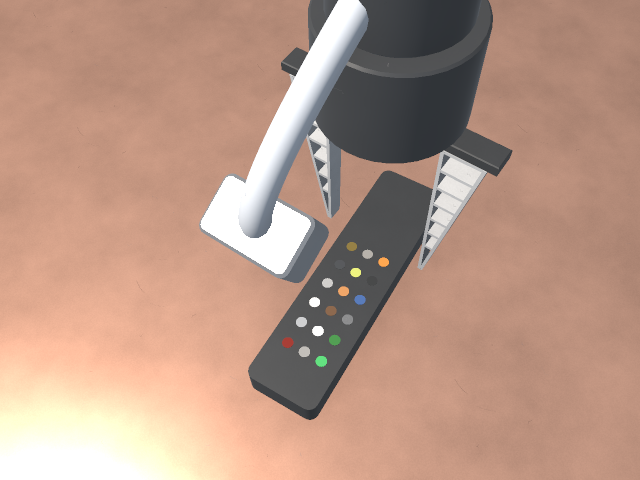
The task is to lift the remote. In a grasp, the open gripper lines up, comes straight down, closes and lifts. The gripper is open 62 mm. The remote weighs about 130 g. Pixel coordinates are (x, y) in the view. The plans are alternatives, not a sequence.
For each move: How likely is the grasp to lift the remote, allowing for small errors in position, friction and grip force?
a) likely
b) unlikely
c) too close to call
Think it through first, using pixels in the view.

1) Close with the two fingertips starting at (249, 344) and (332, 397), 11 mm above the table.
Way in: clear.
The fingers overlap it by 8 mm from their tips.
Width at the pads: 47 mm
Once gripped, the pads press on it head-on.
Weight: about 130 g
Center of mass: (352, 284), 72 mm horizontally from the middle of where it's gripped
The pads can hold that.
Answer: a

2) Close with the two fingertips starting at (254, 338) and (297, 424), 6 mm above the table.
Way in: clear.
The fingers overlap it by 13 mm from their tips.
They meet a corner or a slope.
That's too steep for friction to hold.
Answer: b

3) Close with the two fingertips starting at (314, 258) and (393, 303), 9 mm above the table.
Way in: clear.
The fingers overlap it by 10 mm from their tips.
Width at the pads: 47 mm
Once gripped, the pads press on it head-on.
Weight: about 130 g
Center of mass: (352, 284), 3 mm horizontally from the middle of where it's gripped
The pads can hold that.
Answer: a

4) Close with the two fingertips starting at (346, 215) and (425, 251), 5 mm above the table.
Way in: clear.
The fingers overlap it by 14 mm from their tips.
Width at the pads: 47 mm
Once gripped, the pads press on it head-on.
Weight: about 130 g
Center of mass: (352, 284), 49 mm horizontally from the middle of where it's gripped
The pads can hold that.
Answer: a

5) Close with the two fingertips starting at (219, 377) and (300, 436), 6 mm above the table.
Way in: clear.
Between the pads: nothing. They close 4 mm to the side of it.
Answer: b

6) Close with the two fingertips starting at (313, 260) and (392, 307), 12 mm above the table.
Way in: clear.
The fingers overlap it by 7 mm from their tips.
Width at the pads: 48 mm
Once gripped, the pads press on it about 5° from head-on.
Weight: about 130 g
Center of mass: (352, 284), 1 mm horizontally from the middle of where it's gripped
The pads can hold that.
Answer: a

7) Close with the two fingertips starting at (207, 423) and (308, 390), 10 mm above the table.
Way in: a finger hits the remote at (305, 378).
Answer: b

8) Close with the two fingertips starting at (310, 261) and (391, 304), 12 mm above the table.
Way in: clear.
The fingers overlap it by 8 mm from their tips.
Width at the pads: 47 mm
Once gripped, the pads press on it head-on.
Weight: about 130 g
Center of mass: (352, 284), 0 mm horizontally from the middle of where it's gripped
The pads can hold that.
Answer: a
